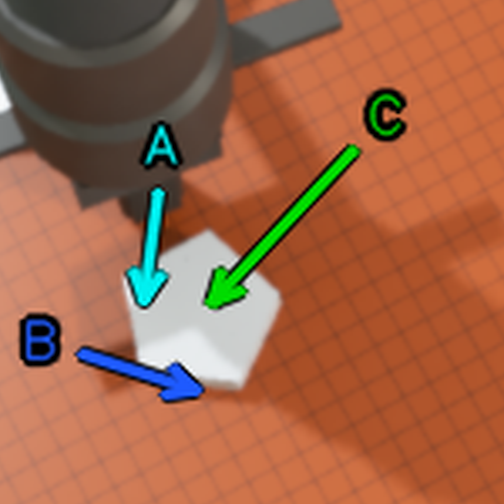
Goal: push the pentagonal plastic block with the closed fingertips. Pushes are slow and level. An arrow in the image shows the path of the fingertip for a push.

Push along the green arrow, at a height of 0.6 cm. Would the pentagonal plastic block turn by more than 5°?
No
